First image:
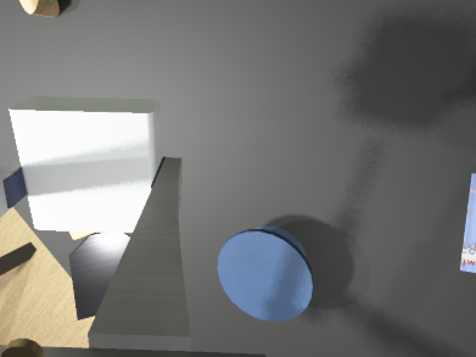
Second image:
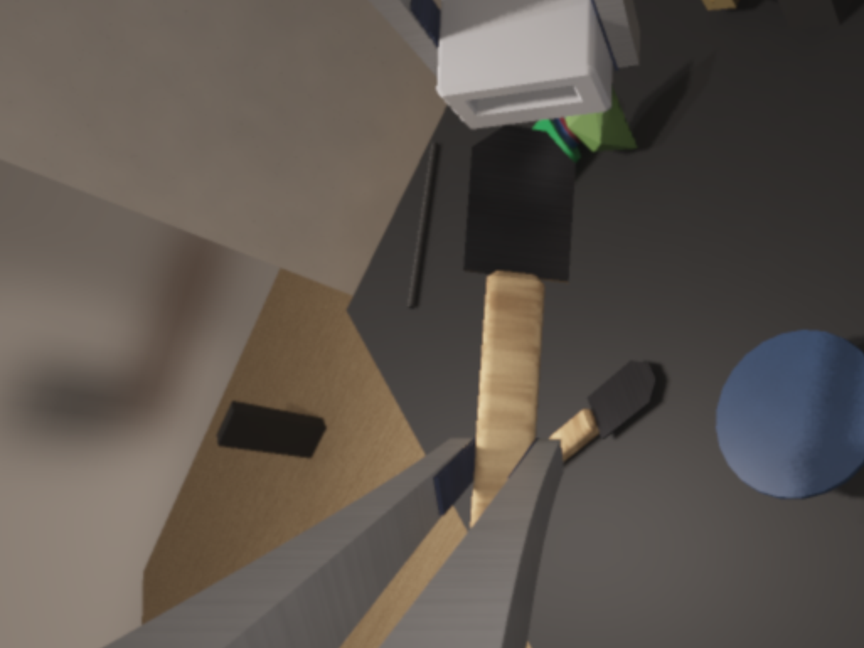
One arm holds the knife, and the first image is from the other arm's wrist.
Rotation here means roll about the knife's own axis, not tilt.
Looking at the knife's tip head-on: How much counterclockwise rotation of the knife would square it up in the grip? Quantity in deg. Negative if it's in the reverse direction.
-10.6
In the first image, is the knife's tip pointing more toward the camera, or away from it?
Toward
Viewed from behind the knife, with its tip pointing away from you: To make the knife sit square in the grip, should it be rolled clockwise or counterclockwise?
Counterclockwise
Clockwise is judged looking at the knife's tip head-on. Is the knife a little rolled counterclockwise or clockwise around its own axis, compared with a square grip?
Counterclockwise
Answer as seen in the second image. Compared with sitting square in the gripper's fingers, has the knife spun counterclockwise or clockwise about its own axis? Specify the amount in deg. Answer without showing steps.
Clockwise, 10.6 degrees
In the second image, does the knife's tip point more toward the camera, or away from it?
Away
